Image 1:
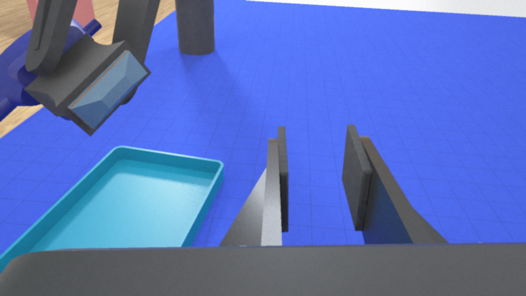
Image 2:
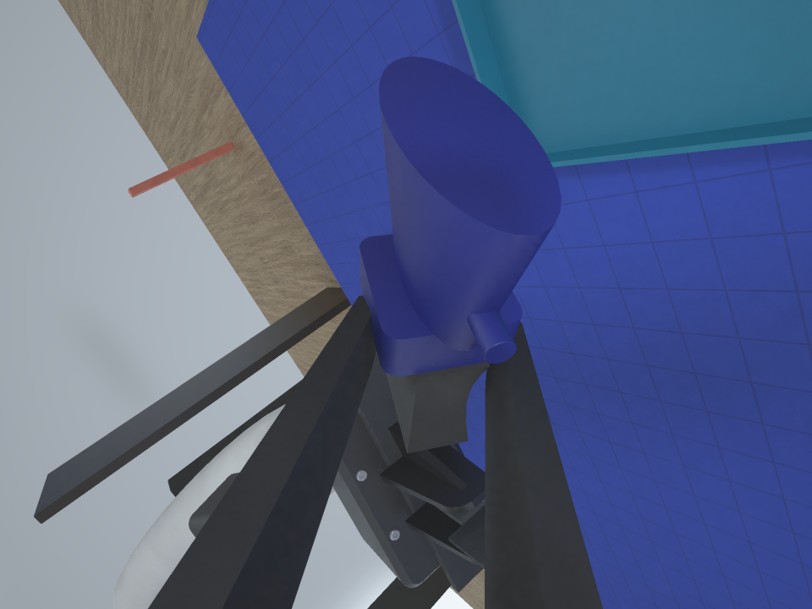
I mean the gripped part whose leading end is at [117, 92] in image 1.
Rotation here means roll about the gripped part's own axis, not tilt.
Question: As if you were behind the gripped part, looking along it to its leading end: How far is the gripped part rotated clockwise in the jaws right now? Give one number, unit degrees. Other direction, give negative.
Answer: -23.2
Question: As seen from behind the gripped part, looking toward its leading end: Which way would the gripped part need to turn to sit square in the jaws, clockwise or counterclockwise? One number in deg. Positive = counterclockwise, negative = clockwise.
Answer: -23.2
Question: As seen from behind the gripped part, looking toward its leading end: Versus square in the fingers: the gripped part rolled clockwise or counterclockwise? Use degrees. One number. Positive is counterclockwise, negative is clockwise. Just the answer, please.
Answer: 23.2
